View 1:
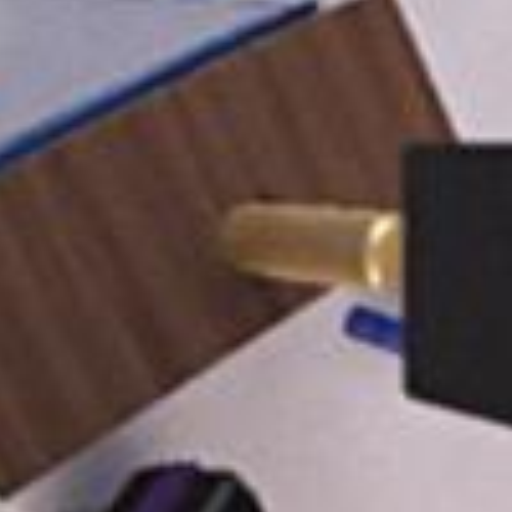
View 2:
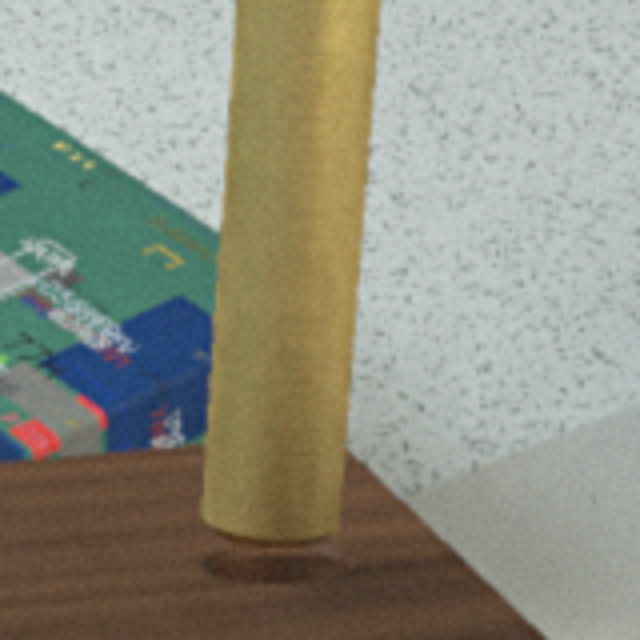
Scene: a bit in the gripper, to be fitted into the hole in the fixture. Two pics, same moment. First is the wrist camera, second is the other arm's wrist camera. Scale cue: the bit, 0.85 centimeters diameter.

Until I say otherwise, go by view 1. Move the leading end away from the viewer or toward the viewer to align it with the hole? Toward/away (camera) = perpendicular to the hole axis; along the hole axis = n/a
Away
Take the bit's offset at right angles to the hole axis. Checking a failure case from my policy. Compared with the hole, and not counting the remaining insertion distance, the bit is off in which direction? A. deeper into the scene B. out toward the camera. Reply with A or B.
B
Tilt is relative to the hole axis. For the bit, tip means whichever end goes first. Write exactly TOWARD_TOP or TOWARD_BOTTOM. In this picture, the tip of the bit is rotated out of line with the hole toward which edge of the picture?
TOWARD_TOP
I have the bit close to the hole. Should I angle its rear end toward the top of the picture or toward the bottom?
Top
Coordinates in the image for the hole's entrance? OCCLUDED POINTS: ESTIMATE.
x=266, y=233
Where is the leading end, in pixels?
x=247, y=236
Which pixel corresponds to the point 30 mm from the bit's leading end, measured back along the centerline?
x=378, y=252
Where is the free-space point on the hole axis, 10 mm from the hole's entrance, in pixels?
x=304, y=227
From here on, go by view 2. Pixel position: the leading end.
x=269, y=532
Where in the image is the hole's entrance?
x=280, y=561
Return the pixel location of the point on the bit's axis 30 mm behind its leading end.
x=305, y=41
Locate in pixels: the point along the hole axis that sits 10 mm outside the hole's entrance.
x=273, y=406
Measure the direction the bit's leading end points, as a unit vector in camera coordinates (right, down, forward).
[-0.06, 0.96, 0.27]
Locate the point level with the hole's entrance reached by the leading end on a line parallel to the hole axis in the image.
x=272, y=580
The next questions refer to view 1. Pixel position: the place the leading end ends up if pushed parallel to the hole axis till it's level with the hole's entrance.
x=236, y=238
